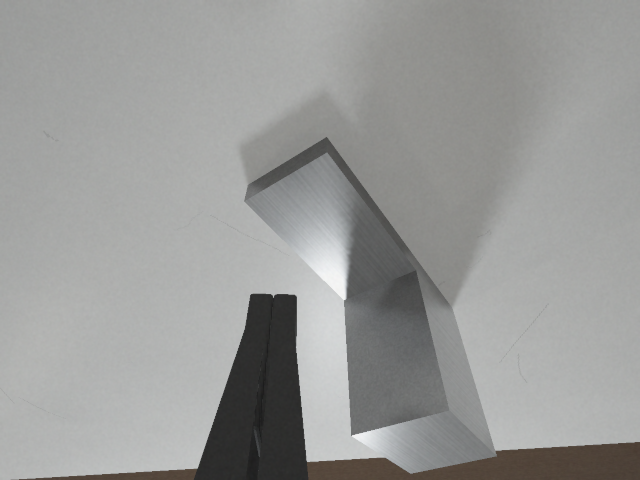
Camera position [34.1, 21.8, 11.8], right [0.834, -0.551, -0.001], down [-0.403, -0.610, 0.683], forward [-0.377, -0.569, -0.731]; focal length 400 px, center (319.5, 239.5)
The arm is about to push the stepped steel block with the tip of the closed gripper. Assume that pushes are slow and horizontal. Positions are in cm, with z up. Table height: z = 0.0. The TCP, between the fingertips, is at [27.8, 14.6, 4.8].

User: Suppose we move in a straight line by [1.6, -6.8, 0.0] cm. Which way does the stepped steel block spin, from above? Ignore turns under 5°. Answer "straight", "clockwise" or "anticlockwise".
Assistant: straight
